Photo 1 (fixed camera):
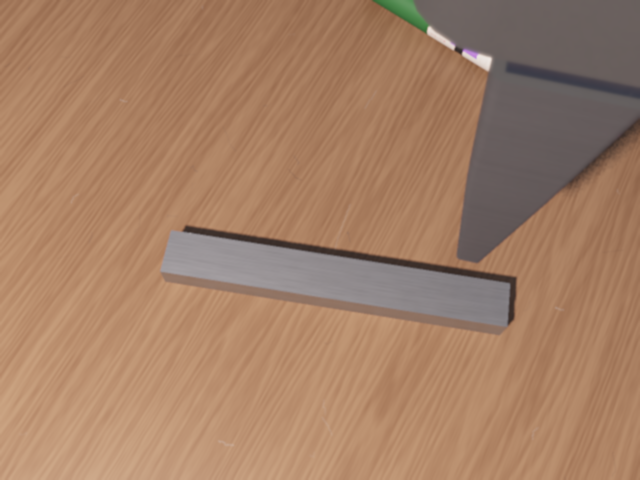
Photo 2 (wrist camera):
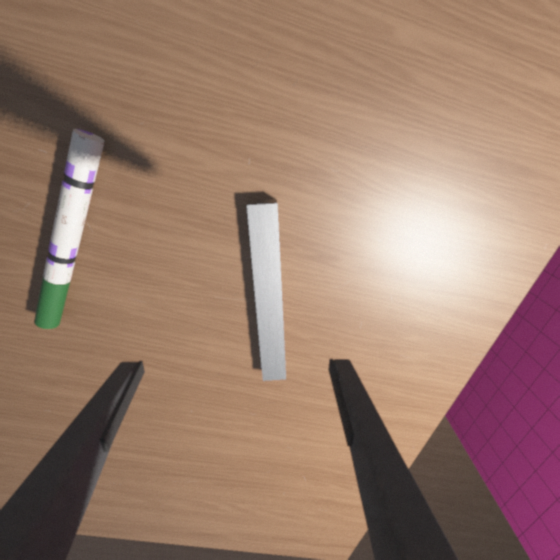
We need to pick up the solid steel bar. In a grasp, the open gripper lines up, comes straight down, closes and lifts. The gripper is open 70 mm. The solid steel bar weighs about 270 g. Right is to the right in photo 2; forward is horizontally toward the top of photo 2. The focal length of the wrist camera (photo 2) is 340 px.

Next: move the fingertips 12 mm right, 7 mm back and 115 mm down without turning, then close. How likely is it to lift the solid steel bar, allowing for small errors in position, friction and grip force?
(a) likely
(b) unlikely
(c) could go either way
a

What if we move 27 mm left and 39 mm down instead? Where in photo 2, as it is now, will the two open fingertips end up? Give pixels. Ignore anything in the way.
[113, 312] and [260, 311]

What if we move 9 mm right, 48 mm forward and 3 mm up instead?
[143, 248] and [369, 249]
